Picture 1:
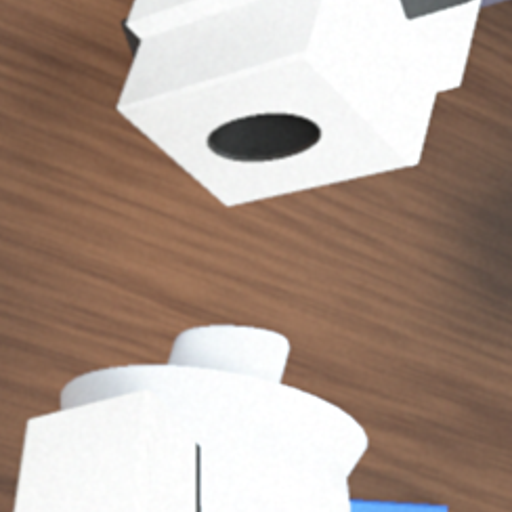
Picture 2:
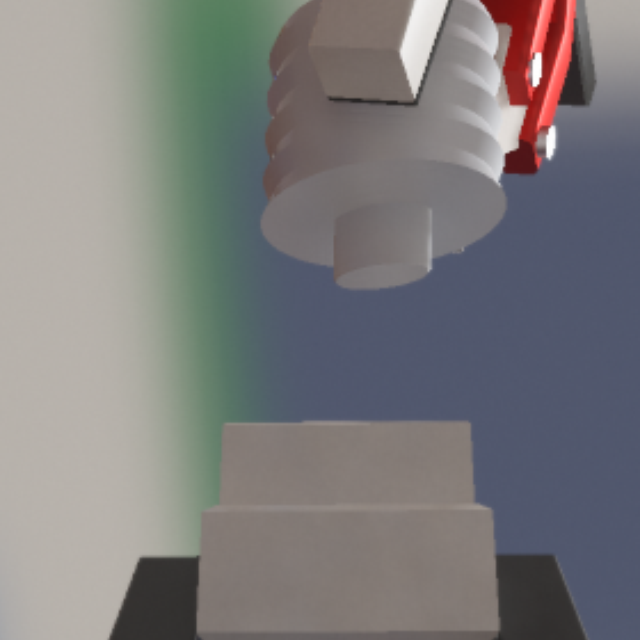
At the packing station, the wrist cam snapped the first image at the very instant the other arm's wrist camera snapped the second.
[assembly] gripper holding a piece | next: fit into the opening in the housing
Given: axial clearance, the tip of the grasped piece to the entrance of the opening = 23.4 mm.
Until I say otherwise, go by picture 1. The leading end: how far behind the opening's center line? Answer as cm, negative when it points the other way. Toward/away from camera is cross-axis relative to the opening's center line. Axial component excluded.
-0.3

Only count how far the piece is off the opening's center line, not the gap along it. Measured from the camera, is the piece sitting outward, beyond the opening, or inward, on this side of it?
Inward

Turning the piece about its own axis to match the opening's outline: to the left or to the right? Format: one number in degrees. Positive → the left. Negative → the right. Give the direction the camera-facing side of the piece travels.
15
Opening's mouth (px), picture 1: [262, 138]
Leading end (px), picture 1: [232, 339]
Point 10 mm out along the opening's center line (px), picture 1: [236, 222]
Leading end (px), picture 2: [382, 276]
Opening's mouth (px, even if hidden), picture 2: [346, 461]
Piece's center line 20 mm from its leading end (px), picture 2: [382, 138]
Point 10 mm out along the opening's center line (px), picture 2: [346, 379]
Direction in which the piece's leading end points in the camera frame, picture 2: [-0.01, 0.89, -0.45]
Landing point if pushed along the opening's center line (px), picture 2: [385, 460]
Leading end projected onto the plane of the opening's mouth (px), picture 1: [295, 130]
